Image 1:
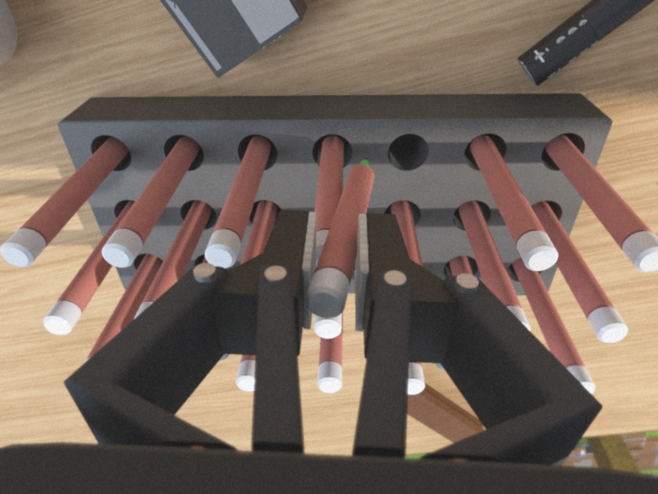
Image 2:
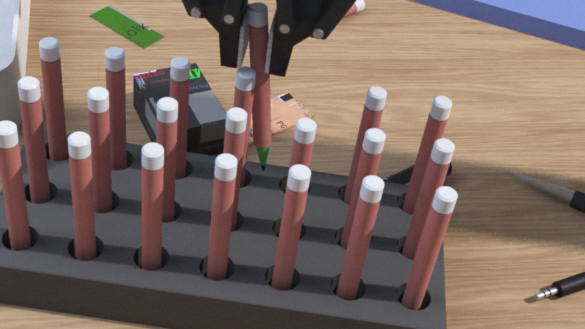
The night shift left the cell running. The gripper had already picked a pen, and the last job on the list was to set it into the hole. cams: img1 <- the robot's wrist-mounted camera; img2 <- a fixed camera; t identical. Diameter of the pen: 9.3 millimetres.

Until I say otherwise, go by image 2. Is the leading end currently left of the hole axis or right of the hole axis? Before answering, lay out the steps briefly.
Leading end at (263, 170), hole at (294, 185)
Gap along the axis ≈ 6.8 mm
Pushed straight in, it lands at (262, 180)
Its miss has a component of 33.1 px left
Scale that way ≈ 1.91 px/mm
Offset = 33.1 / 1.91 = 17.3 mm
Answer: Left

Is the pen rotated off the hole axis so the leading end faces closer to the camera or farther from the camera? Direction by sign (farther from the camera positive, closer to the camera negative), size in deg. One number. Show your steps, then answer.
Leading end at (263, 170)
50 mm back along its center line: (260, 87)
If it were straight, that would be at (273, 95)
The difference has a component of 7.0 px farther from the camera
At about 1.28 px/mm, that's 7.0 / 1.28 = 5.5 mm
Its tail end leans asin(5.5 / 50) = 6° that way, so its leading end points closer to the camera
Answer: -6
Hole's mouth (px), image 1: (408, 152)
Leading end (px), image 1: (366, 158)
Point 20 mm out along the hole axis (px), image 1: (413, 176)
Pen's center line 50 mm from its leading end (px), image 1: (349, 216)
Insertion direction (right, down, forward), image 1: [0.04, -0.61, 0.79]
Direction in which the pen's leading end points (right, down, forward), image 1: [0.17, -0.52, 0.84]
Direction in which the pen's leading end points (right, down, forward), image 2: [0.01, 0.81, 0.59]
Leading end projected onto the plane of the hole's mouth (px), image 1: (366, 151)

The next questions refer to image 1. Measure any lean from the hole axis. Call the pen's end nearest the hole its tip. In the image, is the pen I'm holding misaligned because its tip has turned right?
Yes

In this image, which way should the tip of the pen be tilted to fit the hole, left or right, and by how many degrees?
Left, 6 degrees
